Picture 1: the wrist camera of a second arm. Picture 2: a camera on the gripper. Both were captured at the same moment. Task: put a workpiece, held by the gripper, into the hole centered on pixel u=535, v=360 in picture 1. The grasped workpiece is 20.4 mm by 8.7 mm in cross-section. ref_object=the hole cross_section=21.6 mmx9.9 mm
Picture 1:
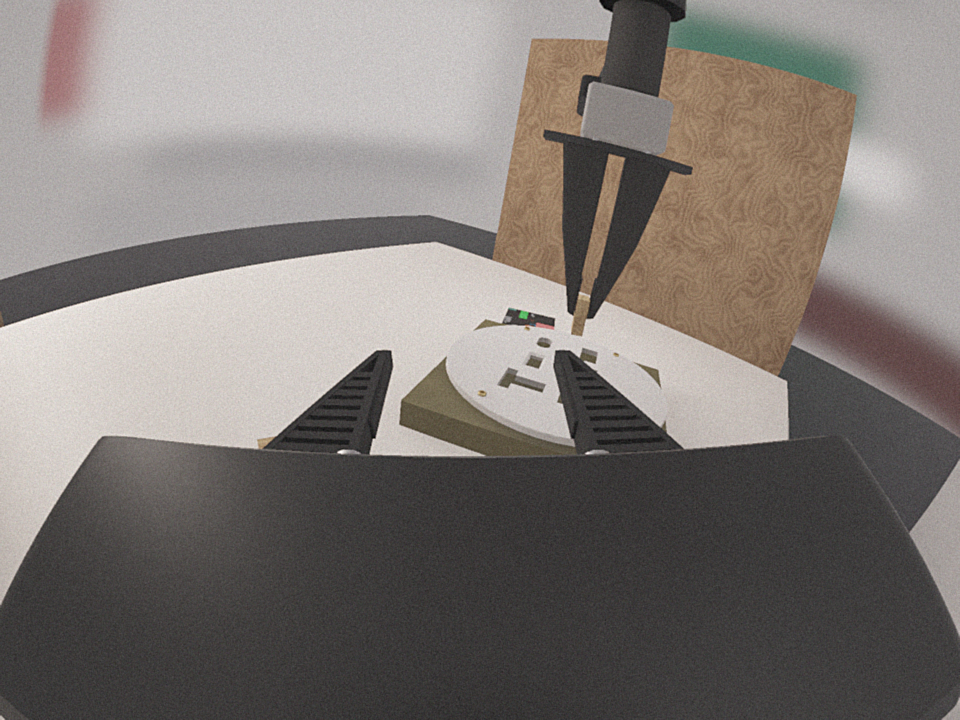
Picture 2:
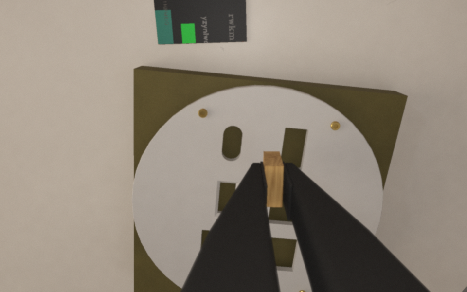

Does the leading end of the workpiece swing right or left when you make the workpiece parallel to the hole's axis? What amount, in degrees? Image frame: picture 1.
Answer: left, 2.9 degrees
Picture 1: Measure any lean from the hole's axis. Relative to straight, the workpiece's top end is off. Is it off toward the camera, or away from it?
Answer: away
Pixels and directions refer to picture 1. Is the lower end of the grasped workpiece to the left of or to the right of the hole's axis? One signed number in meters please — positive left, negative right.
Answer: -0.024
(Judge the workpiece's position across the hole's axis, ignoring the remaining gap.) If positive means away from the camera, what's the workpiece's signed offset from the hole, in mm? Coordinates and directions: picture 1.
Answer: +29 mm
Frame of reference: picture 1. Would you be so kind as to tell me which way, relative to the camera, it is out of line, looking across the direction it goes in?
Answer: Away from the camera
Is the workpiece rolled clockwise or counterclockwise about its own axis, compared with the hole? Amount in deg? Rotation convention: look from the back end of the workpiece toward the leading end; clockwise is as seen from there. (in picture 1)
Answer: counterclockwise, 5.6 degrees
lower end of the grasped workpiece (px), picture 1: (576, 332)
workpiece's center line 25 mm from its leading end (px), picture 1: (583, 300)
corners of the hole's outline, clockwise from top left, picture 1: (531, 352), (544, 356), (538, 368), (525, 363)
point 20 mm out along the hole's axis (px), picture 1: (541, 334)
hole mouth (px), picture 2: (226, 199)
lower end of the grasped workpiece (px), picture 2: (271, 169)
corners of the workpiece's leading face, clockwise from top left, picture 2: (263, 151), (279, 151), (278, 186), (262, 186)
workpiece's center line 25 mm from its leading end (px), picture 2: (273, 185)
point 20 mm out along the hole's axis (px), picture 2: (225, 216)
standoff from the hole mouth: 0.018 m
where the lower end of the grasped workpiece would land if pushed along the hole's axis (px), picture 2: (268, 157)
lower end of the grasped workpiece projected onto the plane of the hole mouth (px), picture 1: (570, 353)
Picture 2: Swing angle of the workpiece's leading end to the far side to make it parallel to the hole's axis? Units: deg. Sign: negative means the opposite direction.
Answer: -5.0
